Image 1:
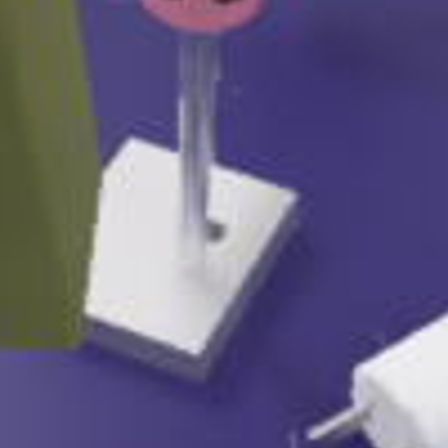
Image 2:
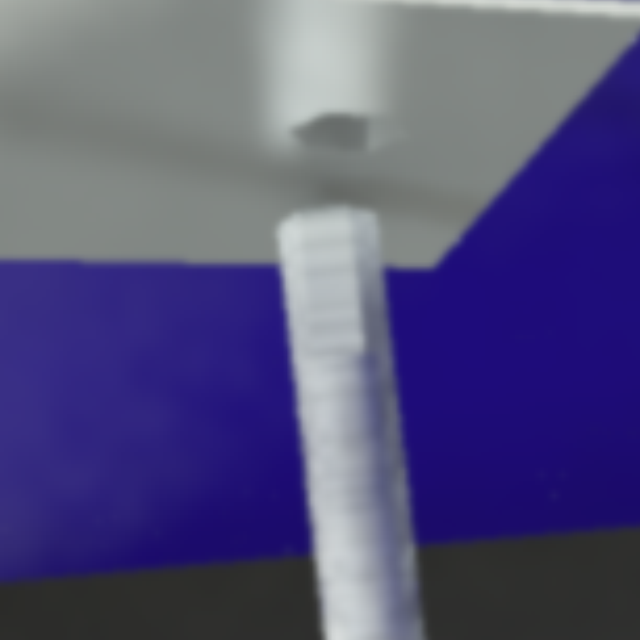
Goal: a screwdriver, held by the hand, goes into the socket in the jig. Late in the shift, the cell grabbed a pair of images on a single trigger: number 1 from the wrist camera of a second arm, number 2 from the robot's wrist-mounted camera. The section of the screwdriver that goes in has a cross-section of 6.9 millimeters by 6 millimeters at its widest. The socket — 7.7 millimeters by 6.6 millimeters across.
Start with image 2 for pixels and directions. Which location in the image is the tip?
(326, 216)
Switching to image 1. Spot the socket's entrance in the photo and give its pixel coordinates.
(212, 231)
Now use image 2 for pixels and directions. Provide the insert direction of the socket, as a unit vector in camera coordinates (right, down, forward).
[-0.04, -1.00, -0.02]
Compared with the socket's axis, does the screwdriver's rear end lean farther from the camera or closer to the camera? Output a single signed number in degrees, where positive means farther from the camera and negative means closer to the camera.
+2.8
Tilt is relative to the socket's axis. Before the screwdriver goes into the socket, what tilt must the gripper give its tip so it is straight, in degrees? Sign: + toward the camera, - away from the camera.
-2.8°
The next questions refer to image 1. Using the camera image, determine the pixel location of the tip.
(191, 257)
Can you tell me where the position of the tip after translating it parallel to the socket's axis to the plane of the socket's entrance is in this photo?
(192, 263)
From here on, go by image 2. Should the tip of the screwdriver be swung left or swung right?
It should be swung right.
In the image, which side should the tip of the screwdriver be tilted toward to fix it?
Right
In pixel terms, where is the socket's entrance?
(348, 132)
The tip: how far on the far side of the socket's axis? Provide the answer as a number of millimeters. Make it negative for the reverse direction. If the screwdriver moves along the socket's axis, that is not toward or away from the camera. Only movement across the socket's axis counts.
+11
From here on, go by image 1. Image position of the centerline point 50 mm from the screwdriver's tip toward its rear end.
(197, 104)
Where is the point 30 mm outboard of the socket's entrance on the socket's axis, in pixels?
(208, 138)
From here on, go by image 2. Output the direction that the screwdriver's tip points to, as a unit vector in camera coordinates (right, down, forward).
[-0.11, -0.99, -0.07]
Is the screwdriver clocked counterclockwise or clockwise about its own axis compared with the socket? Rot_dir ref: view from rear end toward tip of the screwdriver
counterclockwise
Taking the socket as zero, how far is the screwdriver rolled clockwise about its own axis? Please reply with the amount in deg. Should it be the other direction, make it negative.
-13.9
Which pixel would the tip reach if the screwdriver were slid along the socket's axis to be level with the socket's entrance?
(325, 185)
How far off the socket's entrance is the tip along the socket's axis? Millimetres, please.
2 mm
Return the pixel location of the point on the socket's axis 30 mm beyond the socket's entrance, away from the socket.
(367, 612)
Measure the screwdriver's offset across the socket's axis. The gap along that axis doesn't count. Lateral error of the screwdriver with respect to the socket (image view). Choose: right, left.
Left
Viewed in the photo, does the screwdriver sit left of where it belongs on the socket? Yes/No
Yes
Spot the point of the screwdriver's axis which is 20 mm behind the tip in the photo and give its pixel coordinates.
(359, 504)
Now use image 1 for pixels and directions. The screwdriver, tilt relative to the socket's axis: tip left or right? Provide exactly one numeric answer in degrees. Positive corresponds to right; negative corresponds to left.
-3.2
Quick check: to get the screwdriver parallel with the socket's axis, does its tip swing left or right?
right
